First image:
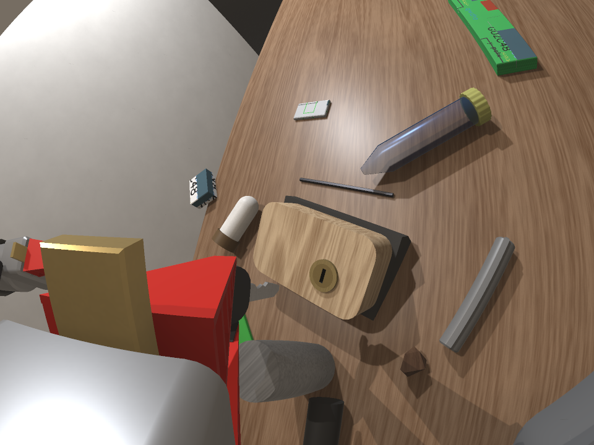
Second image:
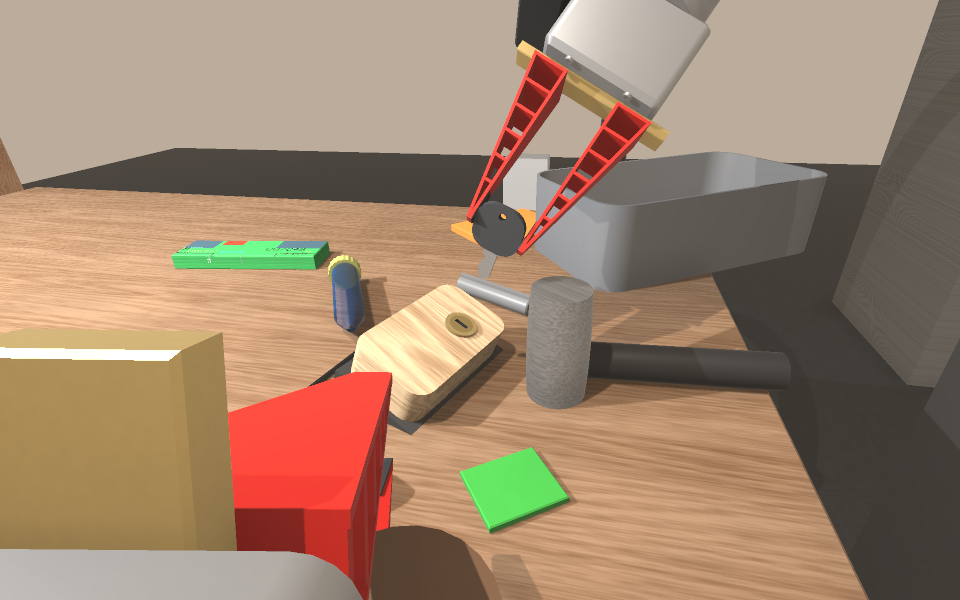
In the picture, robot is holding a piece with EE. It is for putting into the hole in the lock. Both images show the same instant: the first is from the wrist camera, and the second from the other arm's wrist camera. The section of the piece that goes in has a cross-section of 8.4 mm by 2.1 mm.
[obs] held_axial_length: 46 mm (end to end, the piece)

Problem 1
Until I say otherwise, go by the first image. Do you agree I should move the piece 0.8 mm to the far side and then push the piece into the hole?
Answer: No. That move goes the wrong way. Tilt the piece's back end 2° toward the bottom of the picture, pivoting on its leading end. Twist it 10° clockwise, as seen from its back end. Shift the piece 0.8 mm to the near side. Then slide it straight in.
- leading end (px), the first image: (277, 287)
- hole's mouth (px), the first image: (322, 275)
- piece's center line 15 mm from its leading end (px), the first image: (254, 291)
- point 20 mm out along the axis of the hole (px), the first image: (301, 281)
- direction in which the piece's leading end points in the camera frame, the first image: [0.68, 0.02, 0.73]
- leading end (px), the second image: (481, 277)
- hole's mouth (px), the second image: (461, 323)
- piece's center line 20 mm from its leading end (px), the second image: (491, 248)
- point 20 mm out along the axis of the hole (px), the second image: (471, 299)
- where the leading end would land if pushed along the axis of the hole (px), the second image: (461, 324)
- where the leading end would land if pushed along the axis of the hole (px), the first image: (321, 276)

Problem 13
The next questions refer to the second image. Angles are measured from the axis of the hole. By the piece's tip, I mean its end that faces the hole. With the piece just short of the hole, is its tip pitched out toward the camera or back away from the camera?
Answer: Back away from the camera

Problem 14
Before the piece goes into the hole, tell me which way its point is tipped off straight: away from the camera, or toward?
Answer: Away
